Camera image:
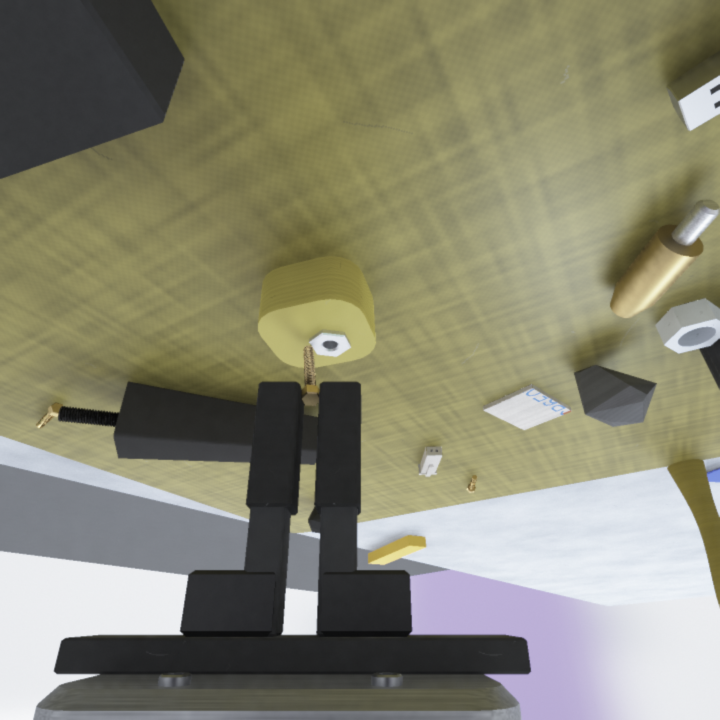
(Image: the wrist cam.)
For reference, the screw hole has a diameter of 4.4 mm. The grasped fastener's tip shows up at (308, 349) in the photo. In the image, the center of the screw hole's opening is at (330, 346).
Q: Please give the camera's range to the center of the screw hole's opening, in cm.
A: 13.7 cm
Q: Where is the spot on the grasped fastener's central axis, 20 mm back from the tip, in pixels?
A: (310, 396)
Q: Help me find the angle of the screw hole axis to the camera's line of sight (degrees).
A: 55°
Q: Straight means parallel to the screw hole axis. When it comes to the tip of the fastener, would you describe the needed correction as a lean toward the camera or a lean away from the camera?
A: Toward
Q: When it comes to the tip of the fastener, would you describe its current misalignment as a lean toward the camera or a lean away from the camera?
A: Away
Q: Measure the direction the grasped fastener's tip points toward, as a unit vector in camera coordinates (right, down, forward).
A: [-0.12, -0.64, 0.76]
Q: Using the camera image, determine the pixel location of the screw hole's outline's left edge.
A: (322, 345)
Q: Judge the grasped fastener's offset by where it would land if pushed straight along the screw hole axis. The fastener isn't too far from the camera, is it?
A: Yes, it is.
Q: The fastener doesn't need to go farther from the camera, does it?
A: No, it doesn't.
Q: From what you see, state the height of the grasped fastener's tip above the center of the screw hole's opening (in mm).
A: 1 mm
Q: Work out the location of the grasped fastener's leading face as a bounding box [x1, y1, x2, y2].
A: [303, 344, 313, 353]
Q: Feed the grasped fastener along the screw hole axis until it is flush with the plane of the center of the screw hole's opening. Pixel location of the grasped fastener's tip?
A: (308, 347)
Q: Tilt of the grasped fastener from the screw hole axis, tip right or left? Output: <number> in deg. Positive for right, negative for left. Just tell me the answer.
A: -4
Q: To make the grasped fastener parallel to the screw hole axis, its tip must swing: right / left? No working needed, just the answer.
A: Right
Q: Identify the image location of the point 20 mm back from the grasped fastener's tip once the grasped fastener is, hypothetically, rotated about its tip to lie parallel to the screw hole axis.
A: (306, 411)
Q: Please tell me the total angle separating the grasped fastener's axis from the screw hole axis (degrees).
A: 18°
